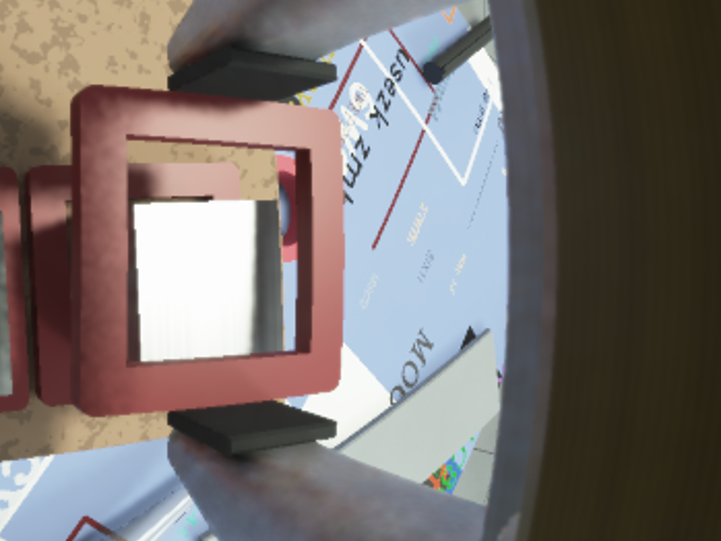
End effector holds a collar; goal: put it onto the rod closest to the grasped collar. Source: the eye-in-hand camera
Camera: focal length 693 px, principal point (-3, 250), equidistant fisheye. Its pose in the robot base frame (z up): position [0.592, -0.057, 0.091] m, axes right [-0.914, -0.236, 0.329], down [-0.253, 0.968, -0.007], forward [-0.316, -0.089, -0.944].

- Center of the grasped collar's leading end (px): (212, 250)
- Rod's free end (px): (214, 285)
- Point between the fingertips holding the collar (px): (223, 250)
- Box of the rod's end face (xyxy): [134, 199, 283, 378]
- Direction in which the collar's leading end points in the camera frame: [-0.22, 0.00, 0.98]
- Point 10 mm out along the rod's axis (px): (251, 289)

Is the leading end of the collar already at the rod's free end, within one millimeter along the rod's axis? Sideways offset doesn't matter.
No
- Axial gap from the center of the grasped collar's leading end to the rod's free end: 5.4 mm

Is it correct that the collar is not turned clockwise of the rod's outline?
No

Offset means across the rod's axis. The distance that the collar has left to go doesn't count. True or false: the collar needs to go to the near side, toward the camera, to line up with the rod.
False

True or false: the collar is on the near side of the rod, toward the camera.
True

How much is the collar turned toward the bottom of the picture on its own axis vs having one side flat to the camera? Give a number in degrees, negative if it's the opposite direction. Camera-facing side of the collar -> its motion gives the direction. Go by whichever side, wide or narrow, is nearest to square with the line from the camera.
0.0

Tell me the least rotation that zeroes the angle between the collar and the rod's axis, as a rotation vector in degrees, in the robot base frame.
[0, 0, 0]

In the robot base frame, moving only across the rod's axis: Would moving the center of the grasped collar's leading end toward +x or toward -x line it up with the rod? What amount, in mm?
-x, 4.7 mm

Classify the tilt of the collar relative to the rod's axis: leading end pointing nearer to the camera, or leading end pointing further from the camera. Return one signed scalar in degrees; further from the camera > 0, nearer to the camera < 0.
0.0

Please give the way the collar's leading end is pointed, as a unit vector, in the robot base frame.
[-0.11, -0.04, -0.99]
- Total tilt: 0.0 deg
